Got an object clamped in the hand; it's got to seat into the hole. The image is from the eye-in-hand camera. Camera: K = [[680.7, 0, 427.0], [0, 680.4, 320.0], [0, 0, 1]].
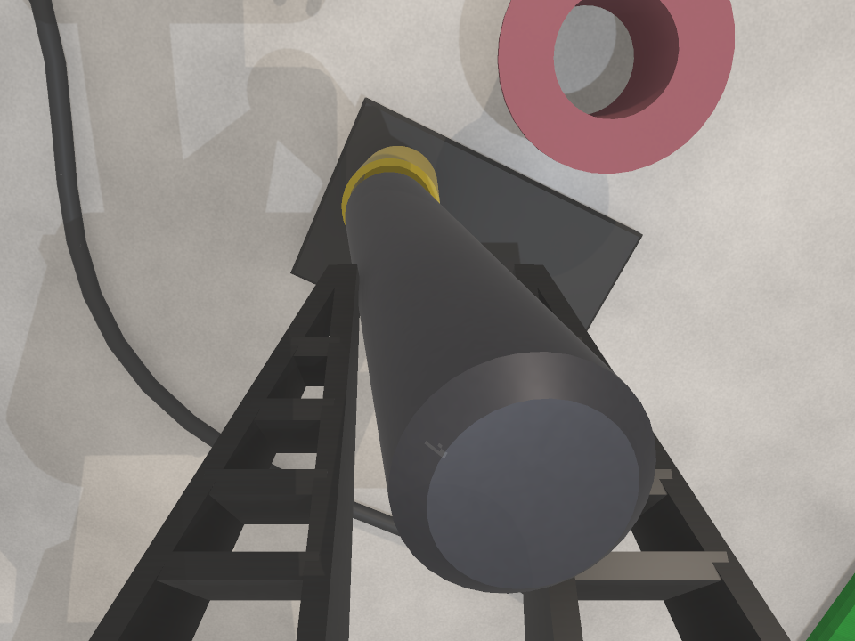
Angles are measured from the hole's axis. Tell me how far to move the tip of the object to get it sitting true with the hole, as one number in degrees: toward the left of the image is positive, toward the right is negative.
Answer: -8°
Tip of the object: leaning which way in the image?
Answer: Left
